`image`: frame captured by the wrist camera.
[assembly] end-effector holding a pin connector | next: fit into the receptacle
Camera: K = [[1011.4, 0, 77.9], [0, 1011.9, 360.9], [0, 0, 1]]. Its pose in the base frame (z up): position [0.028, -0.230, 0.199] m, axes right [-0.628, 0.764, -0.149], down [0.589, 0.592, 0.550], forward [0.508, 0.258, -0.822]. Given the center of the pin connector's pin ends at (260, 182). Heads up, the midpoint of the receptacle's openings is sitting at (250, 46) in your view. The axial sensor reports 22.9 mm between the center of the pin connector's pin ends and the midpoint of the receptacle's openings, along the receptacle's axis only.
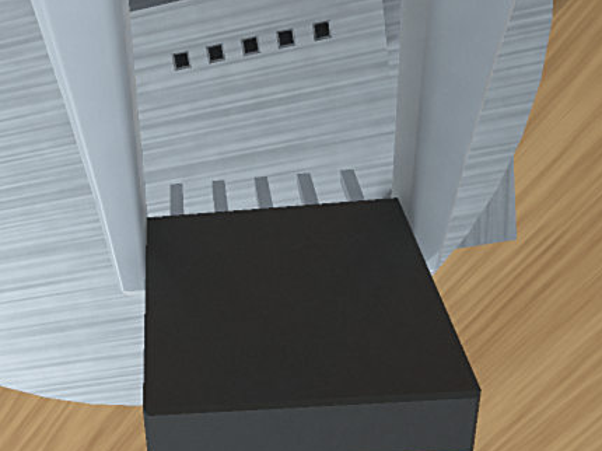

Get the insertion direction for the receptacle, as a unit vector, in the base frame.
[0.00, 0.00, -1.00]
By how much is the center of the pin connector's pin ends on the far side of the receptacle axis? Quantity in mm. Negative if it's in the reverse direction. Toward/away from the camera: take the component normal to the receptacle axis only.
4.6
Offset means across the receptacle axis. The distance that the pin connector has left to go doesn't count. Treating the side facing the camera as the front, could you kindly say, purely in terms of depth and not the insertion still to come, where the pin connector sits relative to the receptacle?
Behind it
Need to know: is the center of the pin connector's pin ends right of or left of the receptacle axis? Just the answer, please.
right
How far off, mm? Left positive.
-1.1 mm
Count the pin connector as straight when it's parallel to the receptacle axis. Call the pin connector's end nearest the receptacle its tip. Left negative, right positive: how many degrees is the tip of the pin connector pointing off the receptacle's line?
-5°
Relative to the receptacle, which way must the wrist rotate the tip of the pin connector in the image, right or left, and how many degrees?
Right, 5 degrees
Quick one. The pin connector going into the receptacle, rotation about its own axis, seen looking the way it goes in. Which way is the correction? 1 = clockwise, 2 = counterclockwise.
2
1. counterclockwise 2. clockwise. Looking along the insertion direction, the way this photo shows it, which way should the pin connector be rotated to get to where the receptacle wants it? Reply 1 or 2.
1
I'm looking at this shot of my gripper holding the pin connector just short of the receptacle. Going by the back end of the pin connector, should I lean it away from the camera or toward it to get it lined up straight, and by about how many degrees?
Toward the camera, 2°
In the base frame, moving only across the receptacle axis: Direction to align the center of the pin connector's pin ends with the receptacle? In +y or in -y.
-y
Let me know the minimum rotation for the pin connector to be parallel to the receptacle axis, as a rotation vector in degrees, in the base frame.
[5, 2, 0]
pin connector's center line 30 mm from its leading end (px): (302, 402)
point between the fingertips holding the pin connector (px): (272, 266)
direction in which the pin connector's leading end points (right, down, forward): [0.06, -0.58, 0.82]
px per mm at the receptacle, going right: 10.2
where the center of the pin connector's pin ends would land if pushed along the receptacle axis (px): (260, 91)
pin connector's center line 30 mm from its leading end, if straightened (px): (260, 389)
